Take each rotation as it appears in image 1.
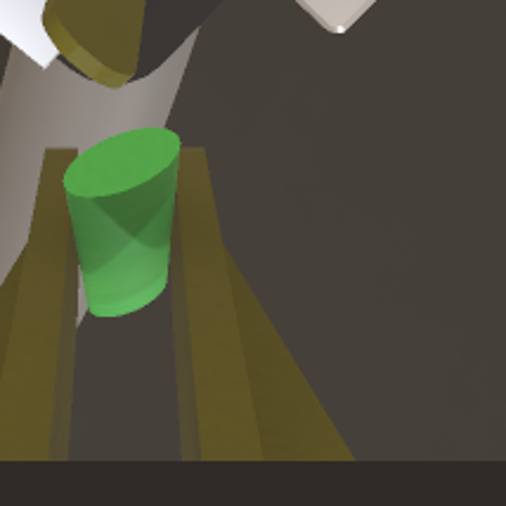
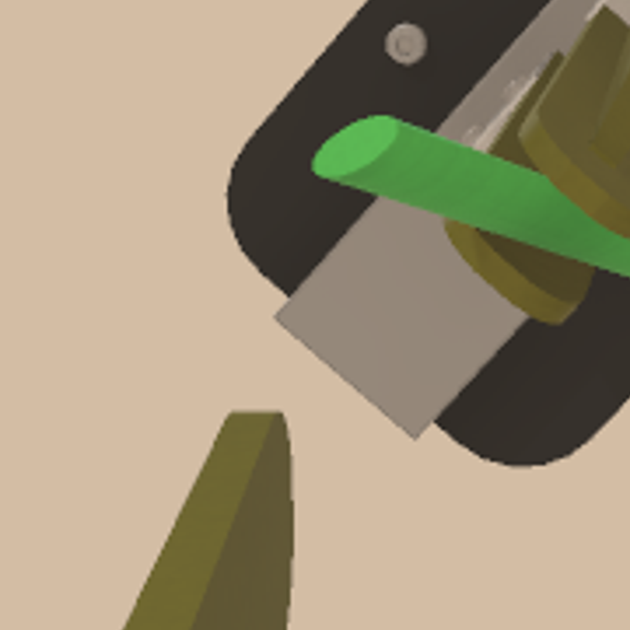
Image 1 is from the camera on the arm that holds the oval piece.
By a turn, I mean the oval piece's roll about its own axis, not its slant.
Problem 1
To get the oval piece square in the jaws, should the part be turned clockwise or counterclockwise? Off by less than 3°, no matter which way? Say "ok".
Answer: clockwise

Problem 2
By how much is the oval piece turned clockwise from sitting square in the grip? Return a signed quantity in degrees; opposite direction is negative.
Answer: -23
